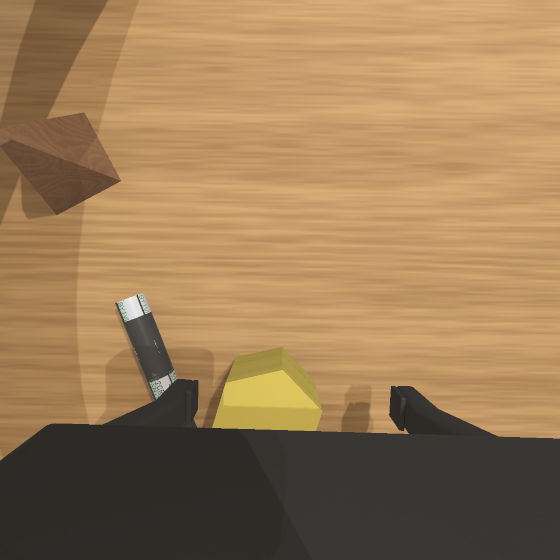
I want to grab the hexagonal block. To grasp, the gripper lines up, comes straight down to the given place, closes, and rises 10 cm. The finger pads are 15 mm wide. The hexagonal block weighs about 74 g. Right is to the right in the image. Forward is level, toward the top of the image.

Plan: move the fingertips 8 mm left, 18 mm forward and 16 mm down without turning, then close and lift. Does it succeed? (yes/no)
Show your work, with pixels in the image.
Open fingertips: (188, 349) and (365, 354)
Their height above the table: 23 mm
Way in: clear.
The fingers overlap it by 17 mm from their tips.
They only catch its edge, so the first finger pushes it aside.
Answer: no
